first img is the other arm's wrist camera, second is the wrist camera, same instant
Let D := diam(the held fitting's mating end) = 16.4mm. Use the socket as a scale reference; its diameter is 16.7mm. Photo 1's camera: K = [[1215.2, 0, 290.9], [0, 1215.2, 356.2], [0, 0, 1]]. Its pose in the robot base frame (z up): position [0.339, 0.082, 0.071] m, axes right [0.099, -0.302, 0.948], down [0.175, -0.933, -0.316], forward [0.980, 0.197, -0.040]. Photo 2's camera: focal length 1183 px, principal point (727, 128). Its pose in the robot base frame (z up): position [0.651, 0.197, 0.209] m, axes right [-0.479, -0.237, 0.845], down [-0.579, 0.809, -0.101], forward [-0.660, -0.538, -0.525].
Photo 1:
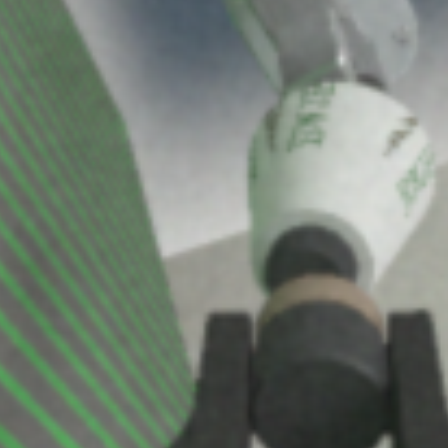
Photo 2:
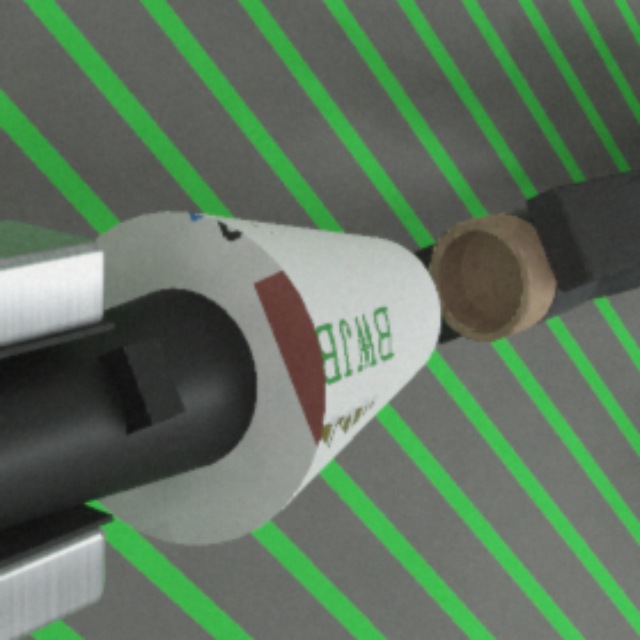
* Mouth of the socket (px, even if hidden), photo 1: (319, 331)
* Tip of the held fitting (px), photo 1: (306, 284)
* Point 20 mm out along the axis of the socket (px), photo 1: (319, 274)
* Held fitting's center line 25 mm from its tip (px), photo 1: (325, 220)
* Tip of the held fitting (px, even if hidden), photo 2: (397, 303)
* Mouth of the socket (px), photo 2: (478, 281)
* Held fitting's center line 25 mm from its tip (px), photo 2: (297, 337)
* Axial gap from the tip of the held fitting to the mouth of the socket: 17.6 mm
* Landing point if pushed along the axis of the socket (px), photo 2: (466, 281)
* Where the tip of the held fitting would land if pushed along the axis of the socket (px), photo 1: (305, 336)

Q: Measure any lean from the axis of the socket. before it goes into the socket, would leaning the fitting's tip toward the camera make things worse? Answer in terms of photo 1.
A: no

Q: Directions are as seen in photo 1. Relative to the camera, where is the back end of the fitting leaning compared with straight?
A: Toward the camera

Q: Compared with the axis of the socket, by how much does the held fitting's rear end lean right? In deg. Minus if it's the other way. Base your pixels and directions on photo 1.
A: 8.0

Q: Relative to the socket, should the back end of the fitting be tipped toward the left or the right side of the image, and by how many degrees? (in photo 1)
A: Toward the left side, 8.0 degrees

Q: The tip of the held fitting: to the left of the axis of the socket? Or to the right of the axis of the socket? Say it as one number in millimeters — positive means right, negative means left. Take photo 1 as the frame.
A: -2.1

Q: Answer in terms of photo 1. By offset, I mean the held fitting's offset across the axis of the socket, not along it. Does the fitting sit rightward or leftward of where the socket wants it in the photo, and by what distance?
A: Leftward, 2.1 mm

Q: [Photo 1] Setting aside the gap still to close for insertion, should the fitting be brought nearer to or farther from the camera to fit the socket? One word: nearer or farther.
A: nearer

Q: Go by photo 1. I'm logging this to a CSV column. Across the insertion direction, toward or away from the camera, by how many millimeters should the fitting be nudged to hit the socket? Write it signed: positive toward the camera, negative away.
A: 0.8
